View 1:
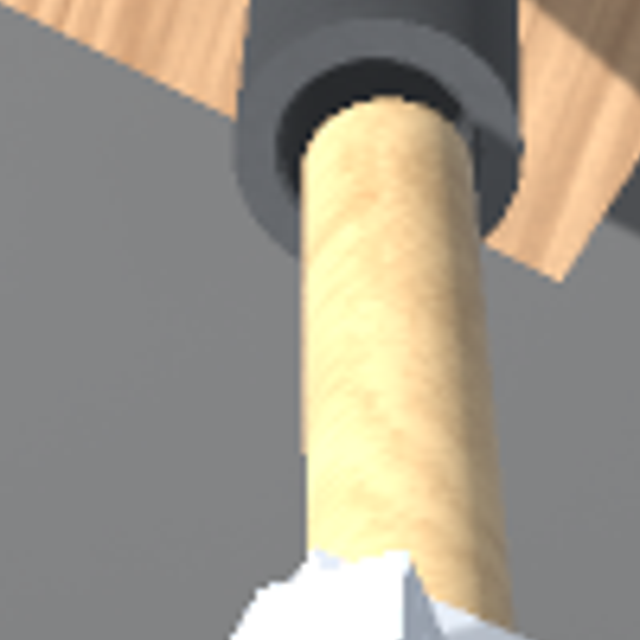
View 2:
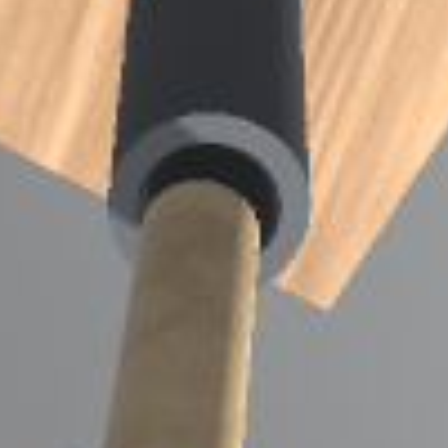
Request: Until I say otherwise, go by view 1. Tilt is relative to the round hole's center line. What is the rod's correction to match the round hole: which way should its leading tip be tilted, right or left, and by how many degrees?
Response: Right, 2 degrees
